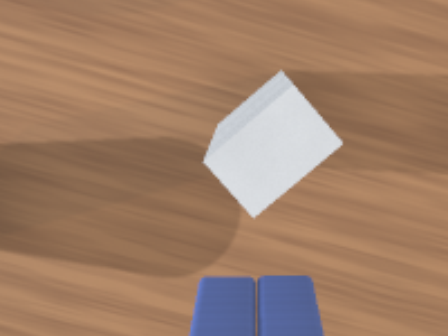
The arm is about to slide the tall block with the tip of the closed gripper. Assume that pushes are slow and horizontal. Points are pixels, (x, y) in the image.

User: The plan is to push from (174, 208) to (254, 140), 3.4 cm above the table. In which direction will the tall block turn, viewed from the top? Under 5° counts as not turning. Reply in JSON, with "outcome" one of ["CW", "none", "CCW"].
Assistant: {"outcome": "none"}
